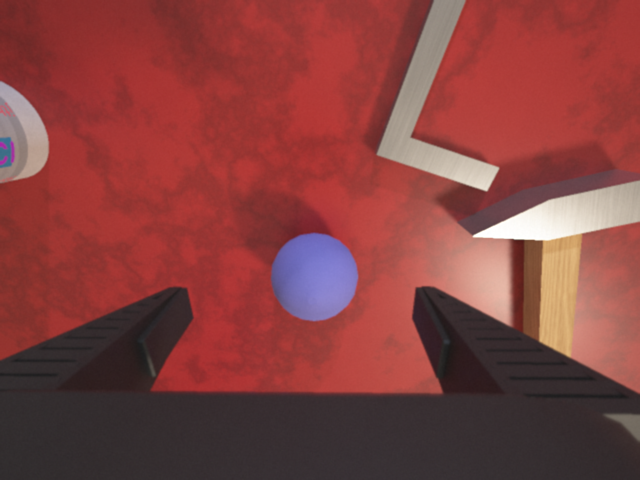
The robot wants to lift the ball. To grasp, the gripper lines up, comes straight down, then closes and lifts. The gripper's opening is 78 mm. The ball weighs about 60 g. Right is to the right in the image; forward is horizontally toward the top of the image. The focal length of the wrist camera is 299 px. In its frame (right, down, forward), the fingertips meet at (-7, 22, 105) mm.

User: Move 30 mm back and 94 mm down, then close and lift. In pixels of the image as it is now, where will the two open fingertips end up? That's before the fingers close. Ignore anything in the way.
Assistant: (256, 260) and (371, 259)

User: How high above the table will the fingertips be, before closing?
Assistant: 23 mm

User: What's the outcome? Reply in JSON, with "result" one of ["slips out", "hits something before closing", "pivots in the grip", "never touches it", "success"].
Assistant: {"result": "success"}
